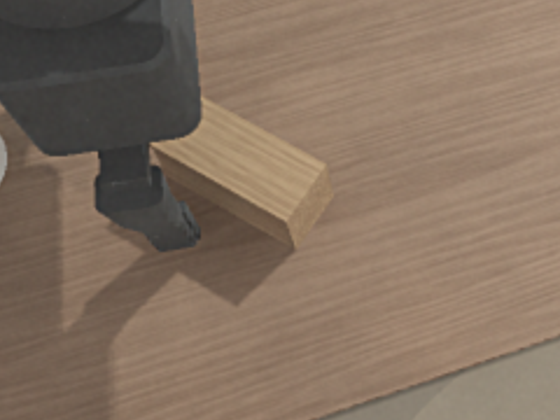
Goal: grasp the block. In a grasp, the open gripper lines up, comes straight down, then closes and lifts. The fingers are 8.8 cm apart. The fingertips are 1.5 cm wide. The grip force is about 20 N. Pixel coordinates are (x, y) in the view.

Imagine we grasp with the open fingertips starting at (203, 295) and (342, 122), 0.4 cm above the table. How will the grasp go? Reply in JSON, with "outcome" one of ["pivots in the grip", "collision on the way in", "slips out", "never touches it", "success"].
{"outcome": "success"}
